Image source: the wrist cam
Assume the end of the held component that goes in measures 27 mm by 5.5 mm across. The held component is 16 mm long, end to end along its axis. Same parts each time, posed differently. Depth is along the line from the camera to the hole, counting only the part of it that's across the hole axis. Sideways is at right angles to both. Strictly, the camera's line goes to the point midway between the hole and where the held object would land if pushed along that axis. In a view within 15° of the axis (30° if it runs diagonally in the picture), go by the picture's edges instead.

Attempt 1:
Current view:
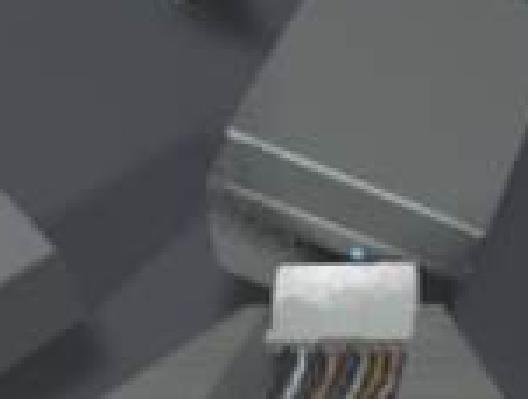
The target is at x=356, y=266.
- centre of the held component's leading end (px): x=348, y=271
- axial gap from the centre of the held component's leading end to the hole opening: 4.4 mm

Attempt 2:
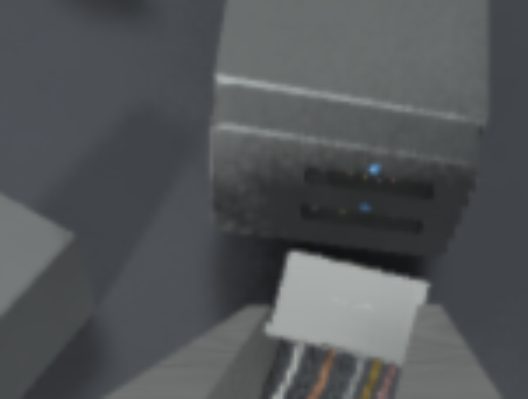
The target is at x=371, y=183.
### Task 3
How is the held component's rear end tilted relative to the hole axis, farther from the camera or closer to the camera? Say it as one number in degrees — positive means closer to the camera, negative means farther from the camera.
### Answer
-17
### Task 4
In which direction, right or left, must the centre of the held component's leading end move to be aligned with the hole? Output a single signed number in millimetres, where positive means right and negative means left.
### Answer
1.2
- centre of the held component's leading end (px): x=359, y=269
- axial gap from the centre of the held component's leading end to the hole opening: 22.7 mm

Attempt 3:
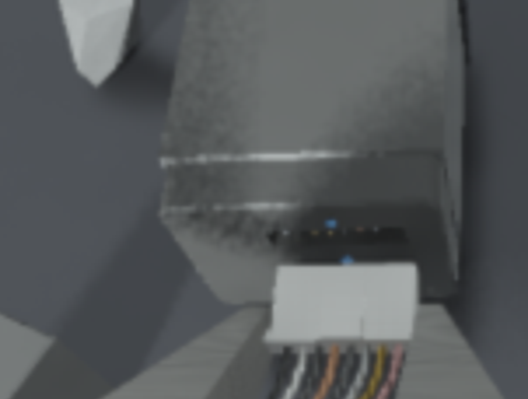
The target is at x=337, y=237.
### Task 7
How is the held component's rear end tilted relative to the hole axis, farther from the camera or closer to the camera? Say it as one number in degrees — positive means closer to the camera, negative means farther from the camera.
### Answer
0
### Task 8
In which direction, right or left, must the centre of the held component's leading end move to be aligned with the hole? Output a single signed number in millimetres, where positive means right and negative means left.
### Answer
-2.8
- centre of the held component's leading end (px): x=348, y=271
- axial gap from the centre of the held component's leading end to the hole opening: 6.4 mm

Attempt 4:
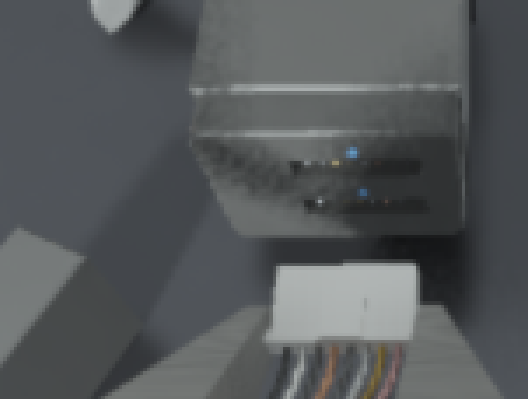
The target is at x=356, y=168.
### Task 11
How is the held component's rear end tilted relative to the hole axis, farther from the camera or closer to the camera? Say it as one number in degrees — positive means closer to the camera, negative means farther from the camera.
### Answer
0
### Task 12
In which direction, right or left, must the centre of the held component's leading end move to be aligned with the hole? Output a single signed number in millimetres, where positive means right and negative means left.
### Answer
0.0
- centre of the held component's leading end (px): x=348, y=271
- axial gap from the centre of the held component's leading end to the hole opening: 24.7 mm

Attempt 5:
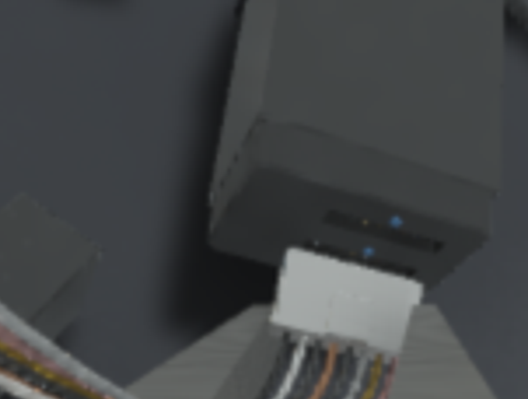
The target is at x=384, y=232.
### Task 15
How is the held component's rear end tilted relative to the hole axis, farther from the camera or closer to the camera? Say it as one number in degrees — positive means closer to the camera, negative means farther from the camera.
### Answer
1
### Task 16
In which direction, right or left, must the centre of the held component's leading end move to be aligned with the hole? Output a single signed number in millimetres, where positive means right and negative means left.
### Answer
5.5
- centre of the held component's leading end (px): x=354, y=271
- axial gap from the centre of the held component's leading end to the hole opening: 16.8 mm

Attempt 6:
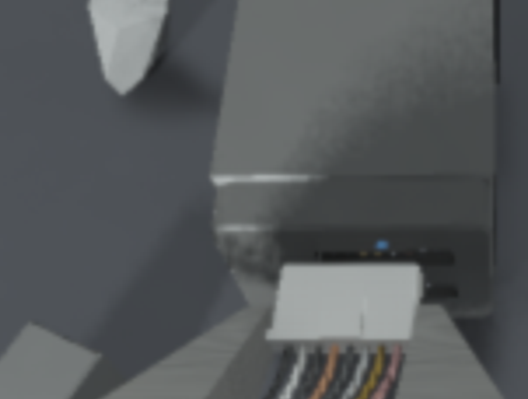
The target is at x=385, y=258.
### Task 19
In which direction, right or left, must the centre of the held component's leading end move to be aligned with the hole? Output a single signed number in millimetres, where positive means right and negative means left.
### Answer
6.2
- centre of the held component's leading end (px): x=353, y=271
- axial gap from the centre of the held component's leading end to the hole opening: 3.1 mm

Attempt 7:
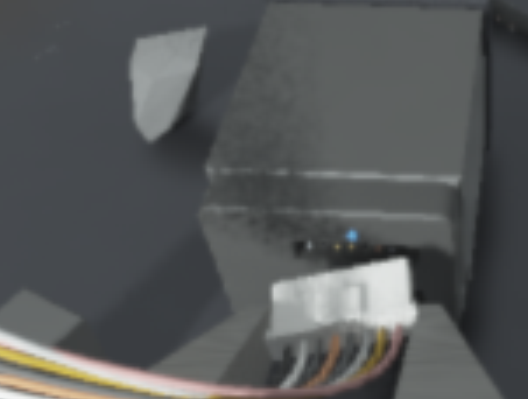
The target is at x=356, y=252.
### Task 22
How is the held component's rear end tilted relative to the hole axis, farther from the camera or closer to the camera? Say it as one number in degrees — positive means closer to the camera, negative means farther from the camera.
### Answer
12
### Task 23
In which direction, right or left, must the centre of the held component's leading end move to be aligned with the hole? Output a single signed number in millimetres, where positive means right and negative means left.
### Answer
1.4
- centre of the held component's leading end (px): x=343, y=280
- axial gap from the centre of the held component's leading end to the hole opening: 13.0 mm

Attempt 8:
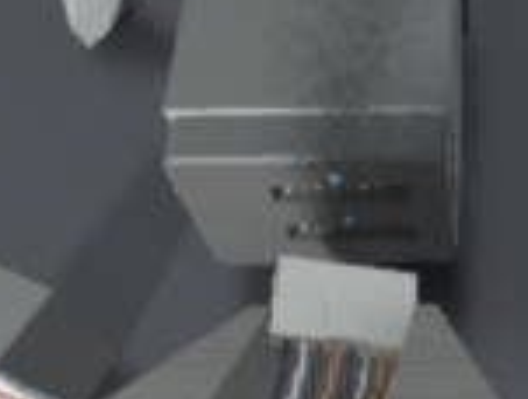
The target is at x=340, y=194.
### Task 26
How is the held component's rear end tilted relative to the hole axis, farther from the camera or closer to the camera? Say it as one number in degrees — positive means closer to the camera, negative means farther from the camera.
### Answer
-2
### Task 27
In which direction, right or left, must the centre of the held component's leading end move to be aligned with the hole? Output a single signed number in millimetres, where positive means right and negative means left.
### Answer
-2.4
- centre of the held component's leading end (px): x=347, y=270
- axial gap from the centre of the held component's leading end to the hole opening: 14.2 mm
